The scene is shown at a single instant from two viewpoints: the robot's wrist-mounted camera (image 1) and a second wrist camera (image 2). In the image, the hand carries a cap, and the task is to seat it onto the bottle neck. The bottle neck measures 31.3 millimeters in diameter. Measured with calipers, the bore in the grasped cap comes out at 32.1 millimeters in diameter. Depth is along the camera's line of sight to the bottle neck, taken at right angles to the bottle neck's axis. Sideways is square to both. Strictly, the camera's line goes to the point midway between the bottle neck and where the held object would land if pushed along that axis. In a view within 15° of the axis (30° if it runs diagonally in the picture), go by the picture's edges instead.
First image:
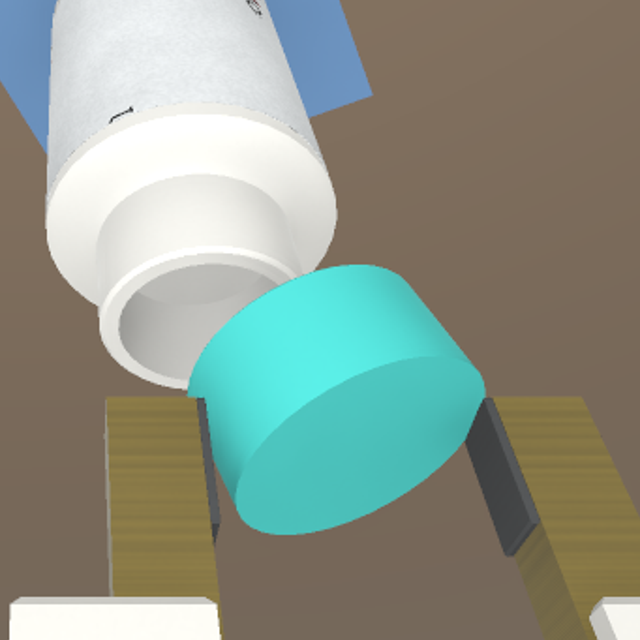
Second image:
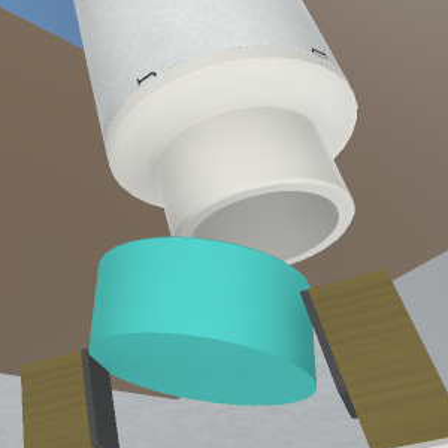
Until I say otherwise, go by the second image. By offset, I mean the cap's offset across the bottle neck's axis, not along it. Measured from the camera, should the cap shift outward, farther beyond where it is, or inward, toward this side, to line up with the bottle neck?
Inward
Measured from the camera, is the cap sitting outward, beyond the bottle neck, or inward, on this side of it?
Outward
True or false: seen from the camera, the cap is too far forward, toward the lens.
False
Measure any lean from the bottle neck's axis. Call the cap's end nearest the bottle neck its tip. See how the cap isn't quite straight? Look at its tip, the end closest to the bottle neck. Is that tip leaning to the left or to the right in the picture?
Right
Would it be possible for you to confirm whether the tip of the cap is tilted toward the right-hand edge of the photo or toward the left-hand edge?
It is tilted toward the right-hand edge.
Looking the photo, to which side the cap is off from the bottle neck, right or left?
Left
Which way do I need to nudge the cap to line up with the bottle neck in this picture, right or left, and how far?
Right, 12.9 mm
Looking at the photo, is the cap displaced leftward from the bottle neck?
Yes
